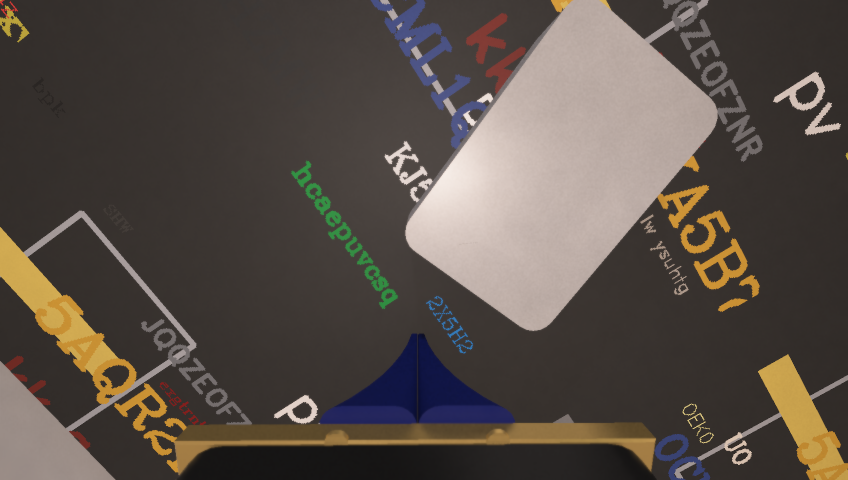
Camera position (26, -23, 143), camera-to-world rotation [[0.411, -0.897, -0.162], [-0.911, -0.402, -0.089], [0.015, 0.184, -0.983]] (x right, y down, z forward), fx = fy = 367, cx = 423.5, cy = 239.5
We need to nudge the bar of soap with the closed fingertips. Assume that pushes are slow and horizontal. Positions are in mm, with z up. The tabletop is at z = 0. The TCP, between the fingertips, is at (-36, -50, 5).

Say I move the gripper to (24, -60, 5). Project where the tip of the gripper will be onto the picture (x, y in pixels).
(505, 215)

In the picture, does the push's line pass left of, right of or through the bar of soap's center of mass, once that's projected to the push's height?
Through it

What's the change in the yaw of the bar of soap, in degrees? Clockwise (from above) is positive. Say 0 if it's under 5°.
0

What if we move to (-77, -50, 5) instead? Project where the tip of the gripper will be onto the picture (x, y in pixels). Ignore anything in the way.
(377, 423)
